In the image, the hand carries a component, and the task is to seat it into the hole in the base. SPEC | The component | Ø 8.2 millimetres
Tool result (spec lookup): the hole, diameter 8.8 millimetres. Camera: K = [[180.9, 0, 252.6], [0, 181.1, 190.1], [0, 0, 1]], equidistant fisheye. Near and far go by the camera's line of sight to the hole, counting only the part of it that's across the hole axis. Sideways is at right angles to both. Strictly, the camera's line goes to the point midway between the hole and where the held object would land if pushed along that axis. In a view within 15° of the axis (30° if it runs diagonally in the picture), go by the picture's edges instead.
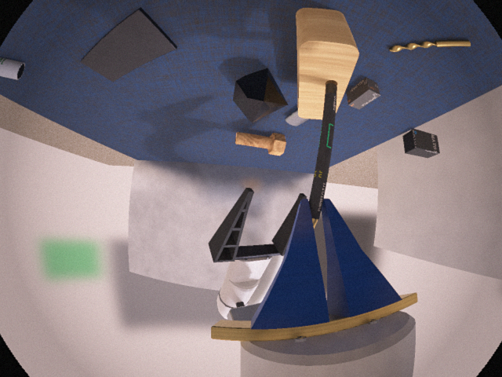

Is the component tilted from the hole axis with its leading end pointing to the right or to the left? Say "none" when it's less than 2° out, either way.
right
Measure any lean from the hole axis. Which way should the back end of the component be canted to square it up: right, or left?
It should be canted right.
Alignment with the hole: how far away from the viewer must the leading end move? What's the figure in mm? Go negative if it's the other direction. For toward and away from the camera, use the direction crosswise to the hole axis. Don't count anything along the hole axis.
0
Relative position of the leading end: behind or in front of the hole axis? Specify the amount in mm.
0 mm
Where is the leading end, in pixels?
(331, 85)
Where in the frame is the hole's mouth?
(331, 83)
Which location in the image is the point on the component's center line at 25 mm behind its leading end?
(329, 115)
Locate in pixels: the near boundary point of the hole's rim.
(330, 80)
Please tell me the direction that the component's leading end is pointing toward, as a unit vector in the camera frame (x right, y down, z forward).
[0.22, -0.97, 0.03]
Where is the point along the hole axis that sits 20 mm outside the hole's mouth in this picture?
(334, 107)
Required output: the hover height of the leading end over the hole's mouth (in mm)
1
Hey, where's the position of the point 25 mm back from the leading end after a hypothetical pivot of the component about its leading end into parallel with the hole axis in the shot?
(334, 116)
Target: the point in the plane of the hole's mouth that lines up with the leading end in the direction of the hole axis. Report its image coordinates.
(331, 84)
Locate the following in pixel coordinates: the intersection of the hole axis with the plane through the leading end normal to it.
(331, 85)
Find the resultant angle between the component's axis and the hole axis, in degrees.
8
